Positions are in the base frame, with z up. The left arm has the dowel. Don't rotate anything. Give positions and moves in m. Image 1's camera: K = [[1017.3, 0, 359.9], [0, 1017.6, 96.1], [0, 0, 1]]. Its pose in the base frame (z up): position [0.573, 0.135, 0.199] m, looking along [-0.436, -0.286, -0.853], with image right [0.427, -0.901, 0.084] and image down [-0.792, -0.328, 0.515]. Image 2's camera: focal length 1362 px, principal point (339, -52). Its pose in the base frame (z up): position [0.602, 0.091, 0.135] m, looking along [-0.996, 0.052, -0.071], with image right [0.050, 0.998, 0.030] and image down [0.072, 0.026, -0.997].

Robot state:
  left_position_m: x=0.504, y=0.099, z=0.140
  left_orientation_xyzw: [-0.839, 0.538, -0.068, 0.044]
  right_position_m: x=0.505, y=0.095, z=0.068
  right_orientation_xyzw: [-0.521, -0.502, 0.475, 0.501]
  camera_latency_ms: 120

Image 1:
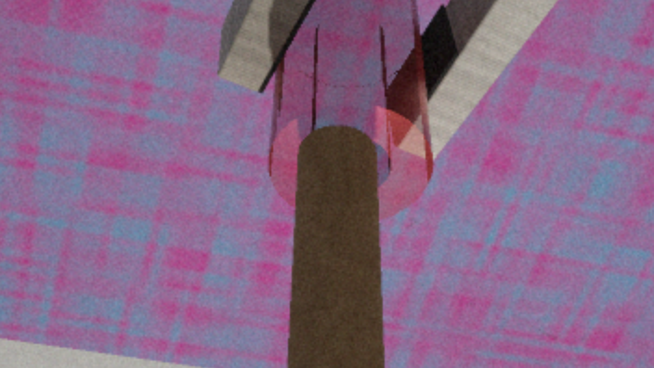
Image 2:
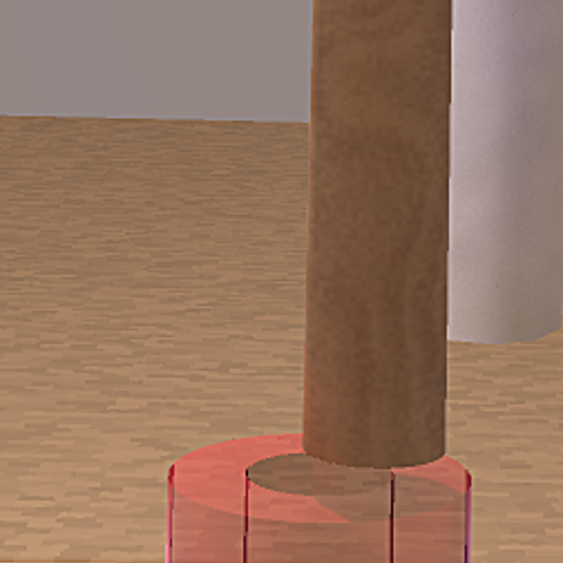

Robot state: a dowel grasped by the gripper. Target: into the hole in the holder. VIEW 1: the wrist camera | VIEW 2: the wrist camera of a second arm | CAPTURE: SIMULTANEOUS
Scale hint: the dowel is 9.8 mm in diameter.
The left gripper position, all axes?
x=0.504, y=0.099, z=0.140
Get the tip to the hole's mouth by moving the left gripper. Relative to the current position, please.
x=-0.003, y=-0.003, z=-0.003
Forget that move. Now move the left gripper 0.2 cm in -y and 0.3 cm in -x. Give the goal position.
x=0.501, y=0.097, z=0.140
